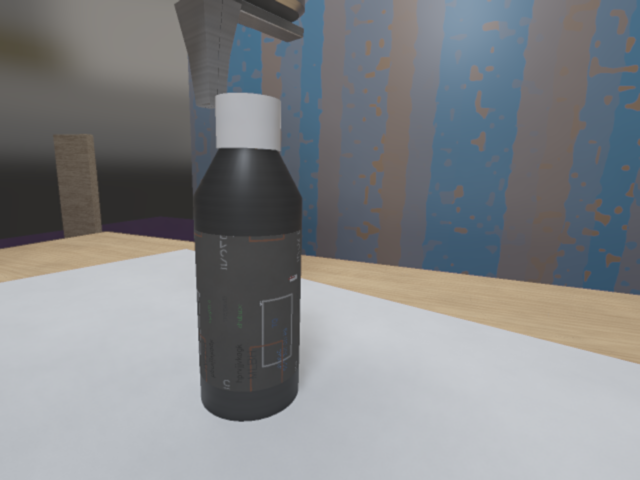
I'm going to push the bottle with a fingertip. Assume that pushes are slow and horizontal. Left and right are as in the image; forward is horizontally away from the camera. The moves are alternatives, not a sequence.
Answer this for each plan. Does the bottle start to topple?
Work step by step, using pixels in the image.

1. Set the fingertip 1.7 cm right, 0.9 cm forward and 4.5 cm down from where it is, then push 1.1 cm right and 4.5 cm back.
Center of mass: (250, 276)
Path: (246, 188) to (250, 194)
The push is 9.9 cm up, and the edge of the base is 2.4 cm past the center of mass.
Tipping takes table friction over about 0.2, and most tables have more.
Answer: Yes

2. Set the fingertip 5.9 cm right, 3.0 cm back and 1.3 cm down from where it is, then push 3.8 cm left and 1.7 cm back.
Center of mass: (250, 276)
Path: (316, 129) to (226, 121)
The push is 13.0 cm up, and the edge of the base is 2.4 cm past the center of mass.
Tipping takes table friction over about 0.2, and most tables have more.
Answer: Yes
